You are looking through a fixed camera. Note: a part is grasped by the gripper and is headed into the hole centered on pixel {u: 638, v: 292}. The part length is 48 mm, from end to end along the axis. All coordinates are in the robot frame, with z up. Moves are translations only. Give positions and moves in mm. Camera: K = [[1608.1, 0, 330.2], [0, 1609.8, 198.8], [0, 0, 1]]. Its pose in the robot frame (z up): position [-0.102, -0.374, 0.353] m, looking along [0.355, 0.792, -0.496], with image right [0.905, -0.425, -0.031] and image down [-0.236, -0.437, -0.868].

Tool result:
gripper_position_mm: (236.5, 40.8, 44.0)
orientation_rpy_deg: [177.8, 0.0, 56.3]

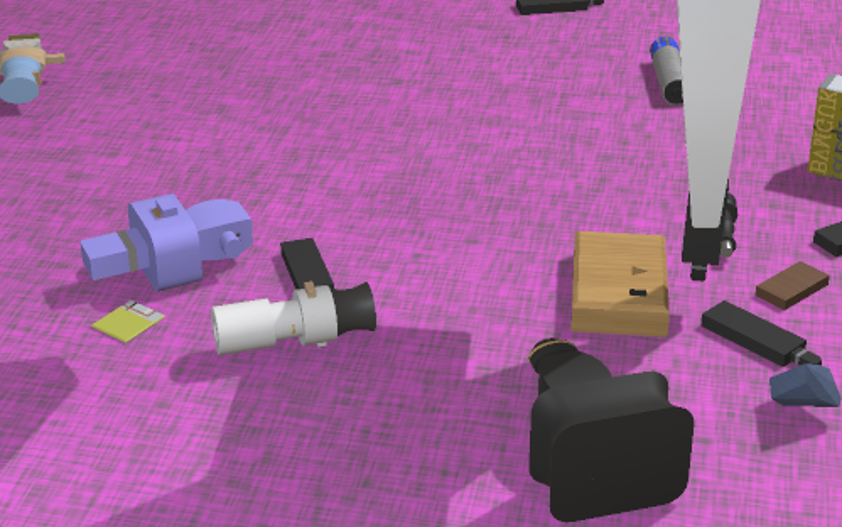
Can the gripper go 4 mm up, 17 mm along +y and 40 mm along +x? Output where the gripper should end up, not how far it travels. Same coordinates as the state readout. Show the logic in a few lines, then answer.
Now at (236.5, 40.8, 44.0)
Move by (40.0, 17.0, 4.0)
x: 236.5 + 40.0 = 276.5
y: 40.8 + 17.0 = 57.8
z: 44.0 + 4.0 = 48.0
Final answer: (276.5, 57.8, 48.0)

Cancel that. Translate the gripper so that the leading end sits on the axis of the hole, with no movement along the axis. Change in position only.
(-25.3, 3.2, 0.0)
